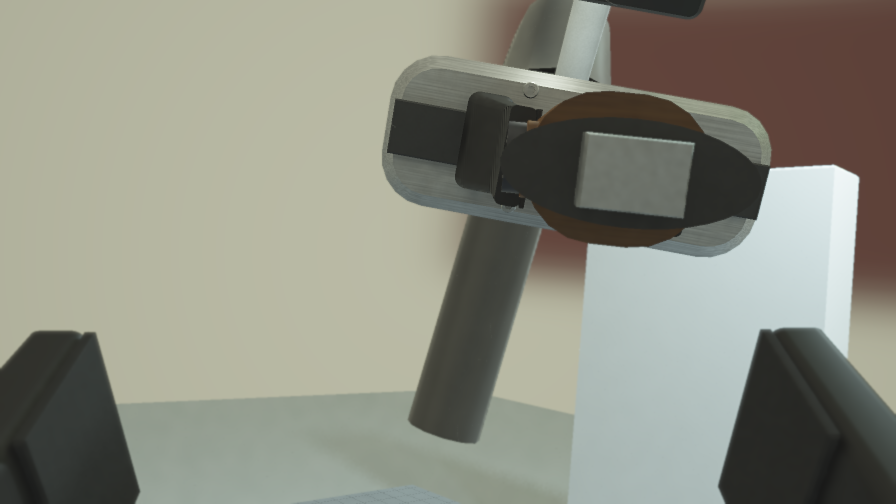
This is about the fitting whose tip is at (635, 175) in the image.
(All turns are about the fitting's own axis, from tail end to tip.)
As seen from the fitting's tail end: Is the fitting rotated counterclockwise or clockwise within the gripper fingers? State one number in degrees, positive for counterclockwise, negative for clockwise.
-4
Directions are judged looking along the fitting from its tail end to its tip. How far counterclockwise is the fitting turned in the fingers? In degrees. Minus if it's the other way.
-4
